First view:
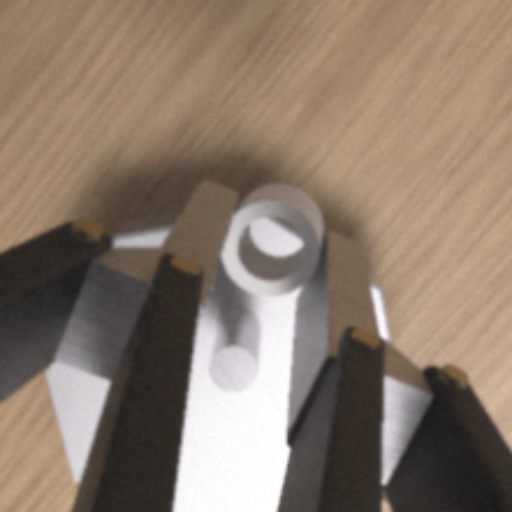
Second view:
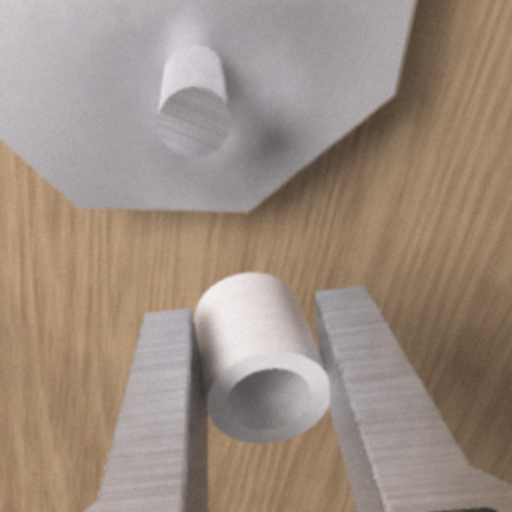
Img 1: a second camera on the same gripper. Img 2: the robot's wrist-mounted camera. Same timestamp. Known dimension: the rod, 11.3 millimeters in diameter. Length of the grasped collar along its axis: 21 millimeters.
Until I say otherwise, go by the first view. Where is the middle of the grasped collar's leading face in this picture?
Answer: [279, 227]

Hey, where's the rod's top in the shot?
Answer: [233, 369]

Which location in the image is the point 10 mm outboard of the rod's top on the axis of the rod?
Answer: [231, 388]

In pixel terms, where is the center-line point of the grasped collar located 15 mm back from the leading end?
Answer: [273, 242]

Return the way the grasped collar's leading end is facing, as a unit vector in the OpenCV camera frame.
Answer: [0.01, -0.18, 0.98]

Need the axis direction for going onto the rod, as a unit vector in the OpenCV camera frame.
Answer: [-0.06, -0.23, 0.97]

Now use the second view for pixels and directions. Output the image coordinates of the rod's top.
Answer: [194, 123]

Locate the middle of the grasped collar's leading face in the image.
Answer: [247, 316]

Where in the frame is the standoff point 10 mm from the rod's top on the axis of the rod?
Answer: [194, 147]

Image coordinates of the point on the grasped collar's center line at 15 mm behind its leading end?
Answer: [261, 372]

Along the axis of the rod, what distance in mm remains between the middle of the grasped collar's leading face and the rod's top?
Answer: 3.4 mm

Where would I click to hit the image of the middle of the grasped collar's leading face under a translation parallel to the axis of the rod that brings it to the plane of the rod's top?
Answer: [245, 305]

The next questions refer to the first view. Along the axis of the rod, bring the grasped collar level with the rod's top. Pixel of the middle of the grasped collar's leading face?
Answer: [279, 223]

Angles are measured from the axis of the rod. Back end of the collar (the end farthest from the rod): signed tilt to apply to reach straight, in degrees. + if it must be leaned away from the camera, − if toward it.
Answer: 2.5°

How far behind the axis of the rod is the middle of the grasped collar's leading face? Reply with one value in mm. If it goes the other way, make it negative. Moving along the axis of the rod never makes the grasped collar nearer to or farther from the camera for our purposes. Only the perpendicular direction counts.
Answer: -35.0

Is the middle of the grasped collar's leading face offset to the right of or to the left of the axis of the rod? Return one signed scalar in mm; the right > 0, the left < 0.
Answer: 6.6
